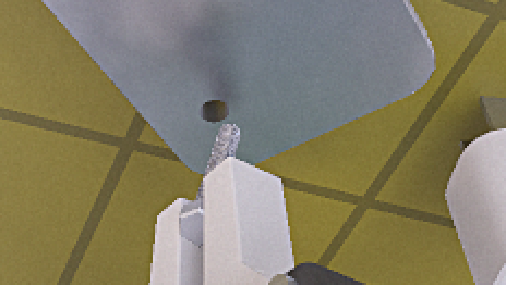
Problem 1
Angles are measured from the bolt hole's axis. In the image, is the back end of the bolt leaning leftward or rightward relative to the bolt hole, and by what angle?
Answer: Leftward, 12°

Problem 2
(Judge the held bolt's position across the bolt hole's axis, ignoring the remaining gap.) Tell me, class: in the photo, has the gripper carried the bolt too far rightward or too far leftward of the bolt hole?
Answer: It has carried it too far rightward.

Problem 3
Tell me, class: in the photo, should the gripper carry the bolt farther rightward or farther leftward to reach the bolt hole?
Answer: It should carry it farther leftward.

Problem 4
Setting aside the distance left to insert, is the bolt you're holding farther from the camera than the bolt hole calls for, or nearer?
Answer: Farther

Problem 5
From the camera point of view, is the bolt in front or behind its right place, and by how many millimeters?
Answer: Behind, 2.0 mm

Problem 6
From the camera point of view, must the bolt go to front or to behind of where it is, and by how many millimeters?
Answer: To front, 2.0 mm

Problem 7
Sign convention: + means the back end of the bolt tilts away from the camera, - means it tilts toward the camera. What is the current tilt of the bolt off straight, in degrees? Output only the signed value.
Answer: -14

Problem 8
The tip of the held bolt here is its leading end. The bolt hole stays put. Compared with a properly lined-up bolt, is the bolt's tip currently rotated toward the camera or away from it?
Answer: The tip is rotated 14° away from the camera.

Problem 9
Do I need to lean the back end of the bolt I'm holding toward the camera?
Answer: No.
